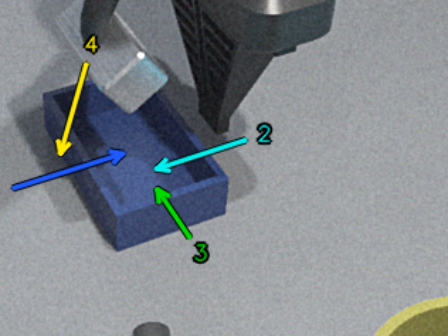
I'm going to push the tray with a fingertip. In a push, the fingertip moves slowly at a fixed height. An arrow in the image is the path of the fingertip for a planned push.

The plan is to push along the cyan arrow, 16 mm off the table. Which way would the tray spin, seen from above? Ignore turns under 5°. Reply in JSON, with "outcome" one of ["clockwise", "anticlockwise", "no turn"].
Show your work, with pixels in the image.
The push goes from (245, 140) to (156, 168).
In the image, it goes mostly left.
The center of mass is at (130, 156). Projected to the push's height, it's at (130, 146).
The push's line passes below the center of mass.
Pushing left, below the center of mass, turns it clockwise.
Answer: {"outcome": "clockwise"}
